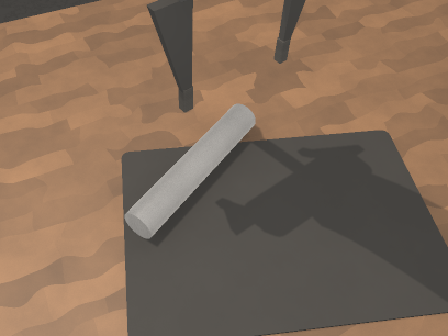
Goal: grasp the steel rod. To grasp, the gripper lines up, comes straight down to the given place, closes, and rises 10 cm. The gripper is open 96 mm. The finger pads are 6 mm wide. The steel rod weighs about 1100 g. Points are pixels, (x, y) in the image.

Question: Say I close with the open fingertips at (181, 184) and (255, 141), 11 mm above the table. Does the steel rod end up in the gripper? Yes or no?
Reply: No
